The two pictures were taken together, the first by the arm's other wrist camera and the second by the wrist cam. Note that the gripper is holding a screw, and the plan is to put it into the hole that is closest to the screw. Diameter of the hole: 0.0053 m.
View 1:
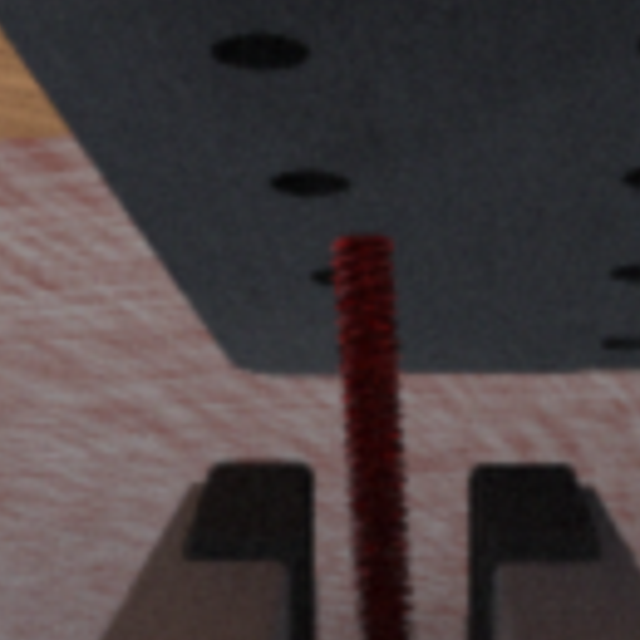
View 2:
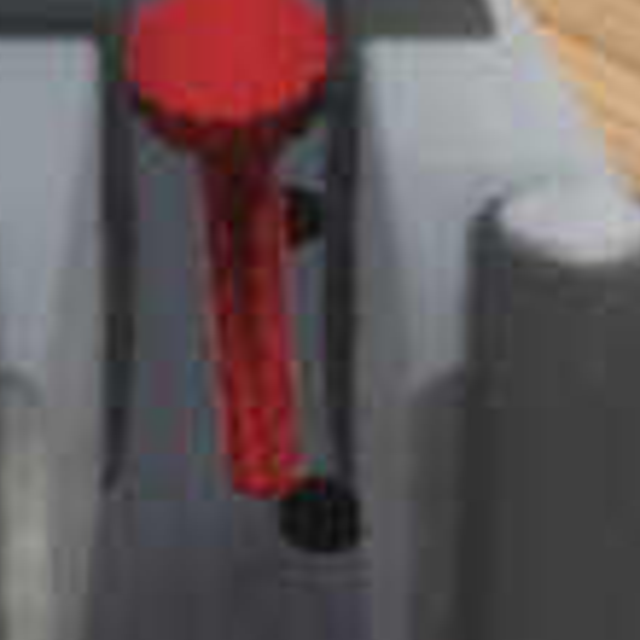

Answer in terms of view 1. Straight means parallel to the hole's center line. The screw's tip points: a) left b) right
a
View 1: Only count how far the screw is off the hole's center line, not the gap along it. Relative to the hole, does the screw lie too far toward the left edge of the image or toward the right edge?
It lies too far toward the right edge.
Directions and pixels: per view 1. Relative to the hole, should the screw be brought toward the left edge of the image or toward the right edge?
It should be brought toward the left edge.
